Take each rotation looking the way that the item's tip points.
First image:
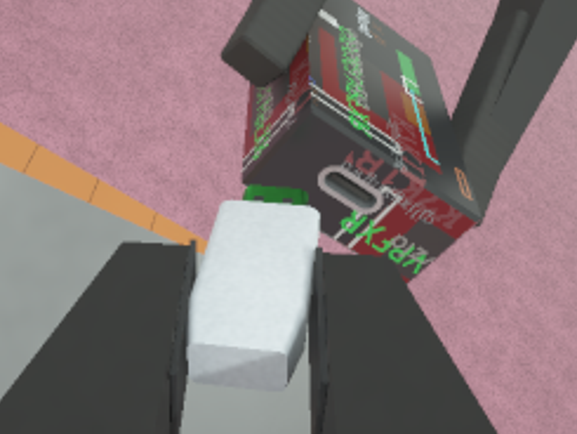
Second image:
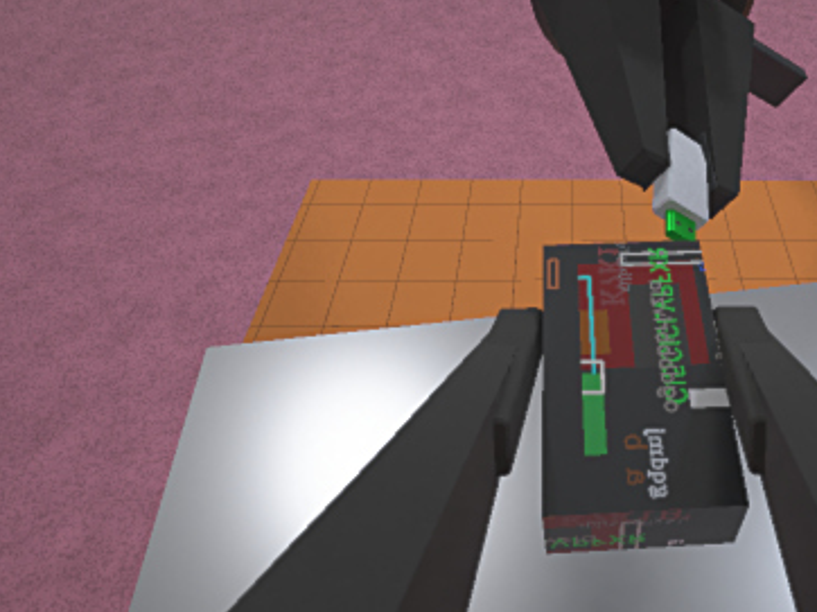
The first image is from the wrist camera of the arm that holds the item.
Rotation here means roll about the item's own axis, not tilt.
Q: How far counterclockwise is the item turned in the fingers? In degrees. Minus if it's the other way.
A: 2
